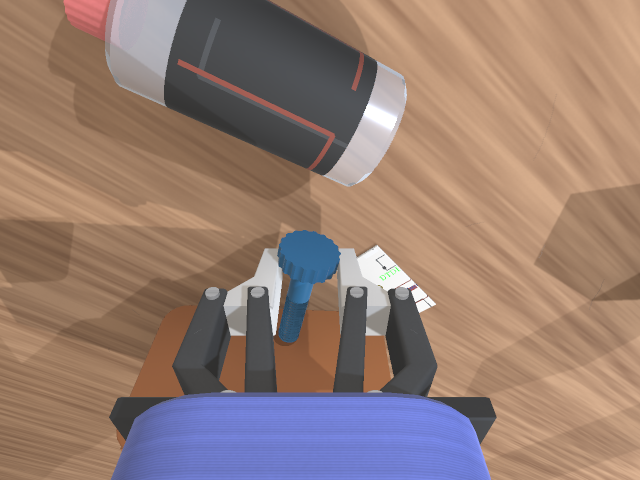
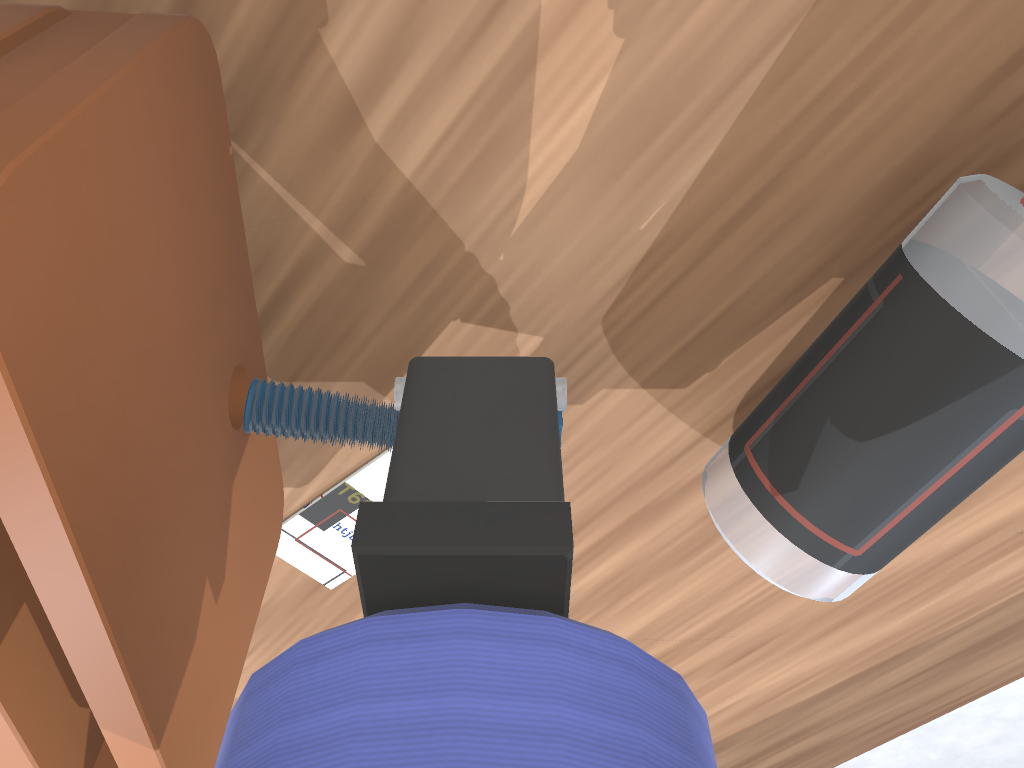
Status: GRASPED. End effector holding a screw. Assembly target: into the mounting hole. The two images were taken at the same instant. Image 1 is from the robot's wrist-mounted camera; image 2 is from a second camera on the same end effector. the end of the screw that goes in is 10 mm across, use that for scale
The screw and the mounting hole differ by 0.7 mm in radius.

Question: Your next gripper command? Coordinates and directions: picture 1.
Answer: Swing the screw's rear end 9° to the left, pivoting on its tip. Move the screw 1 mm to the left and 1 mm away from the viewer. Then guide it straight in.

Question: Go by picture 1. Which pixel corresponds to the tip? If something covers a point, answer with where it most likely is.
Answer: (288, 334)

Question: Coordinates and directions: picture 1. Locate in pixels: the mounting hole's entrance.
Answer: (285, 335)

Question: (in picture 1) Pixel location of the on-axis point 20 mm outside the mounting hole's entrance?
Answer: (285, 307)

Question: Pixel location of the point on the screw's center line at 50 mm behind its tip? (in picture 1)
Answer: (309, 253)

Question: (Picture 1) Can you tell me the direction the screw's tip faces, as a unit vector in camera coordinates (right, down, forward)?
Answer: [-0.21, 0.77, 0.60]

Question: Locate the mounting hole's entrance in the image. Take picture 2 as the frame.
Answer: (238, 396)

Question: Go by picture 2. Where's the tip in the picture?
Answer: (249, 405)

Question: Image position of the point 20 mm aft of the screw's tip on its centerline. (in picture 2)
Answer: (366, 423)

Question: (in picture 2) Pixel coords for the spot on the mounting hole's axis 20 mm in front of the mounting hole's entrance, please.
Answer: (356, 402)

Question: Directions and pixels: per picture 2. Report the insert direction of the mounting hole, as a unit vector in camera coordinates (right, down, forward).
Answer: [-1.00, -0.05, -0.04]

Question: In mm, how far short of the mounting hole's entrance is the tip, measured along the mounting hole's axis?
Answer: 2 mm

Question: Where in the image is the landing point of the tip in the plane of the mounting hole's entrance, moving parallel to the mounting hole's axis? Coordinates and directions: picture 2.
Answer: (238, 404)

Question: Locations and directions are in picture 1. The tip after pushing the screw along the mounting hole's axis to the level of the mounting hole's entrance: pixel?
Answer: (288, 336)
